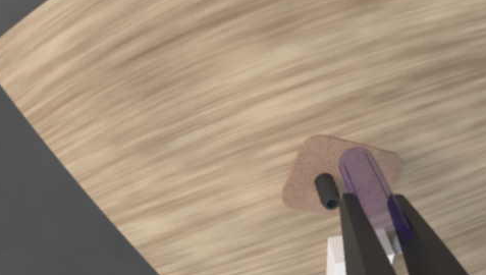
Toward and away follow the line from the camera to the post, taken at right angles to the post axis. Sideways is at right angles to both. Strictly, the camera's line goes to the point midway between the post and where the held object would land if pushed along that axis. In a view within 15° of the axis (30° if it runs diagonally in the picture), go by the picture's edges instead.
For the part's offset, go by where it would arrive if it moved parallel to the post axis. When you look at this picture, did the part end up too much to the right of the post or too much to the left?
right
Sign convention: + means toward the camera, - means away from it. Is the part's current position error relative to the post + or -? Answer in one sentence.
The error is +.
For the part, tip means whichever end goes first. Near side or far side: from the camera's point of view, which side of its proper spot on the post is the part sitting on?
Near side
